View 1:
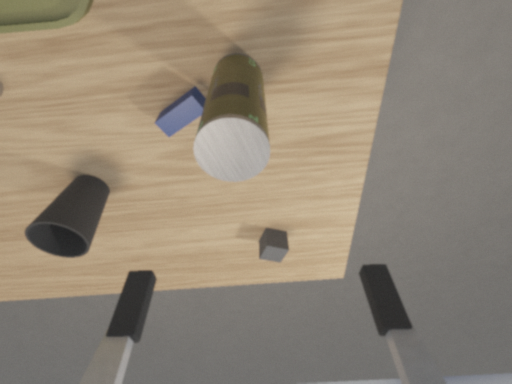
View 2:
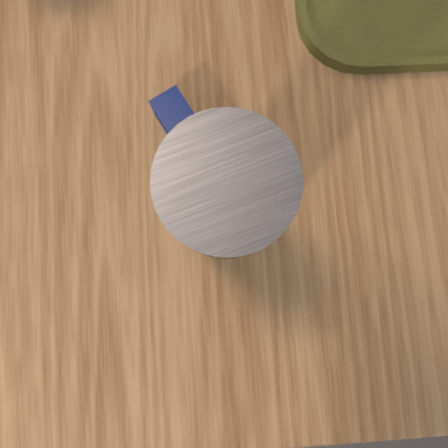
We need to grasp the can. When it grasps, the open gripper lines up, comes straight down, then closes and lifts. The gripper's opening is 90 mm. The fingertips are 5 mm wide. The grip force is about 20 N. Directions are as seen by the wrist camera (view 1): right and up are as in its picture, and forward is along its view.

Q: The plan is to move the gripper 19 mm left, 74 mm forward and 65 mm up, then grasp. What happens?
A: It's held firmly, and lifts cleanly.

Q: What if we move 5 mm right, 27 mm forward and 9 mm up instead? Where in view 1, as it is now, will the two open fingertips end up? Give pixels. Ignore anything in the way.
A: (183, 243) and (350, 239)

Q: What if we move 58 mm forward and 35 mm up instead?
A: (187, 193) and (326, 189)

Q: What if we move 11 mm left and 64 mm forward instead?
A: (173, 245) and (307, 242)

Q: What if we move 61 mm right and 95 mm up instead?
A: (294, 57) and (498, 52)

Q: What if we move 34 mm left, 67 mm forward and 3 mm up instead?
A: (140, 241) and (272, 237)

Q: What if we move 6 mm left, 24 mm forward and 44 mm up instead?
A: (160, 176) and (331, 172)

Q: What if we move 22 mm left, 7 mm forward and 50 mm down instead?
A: (113, 377) and (306, 372)
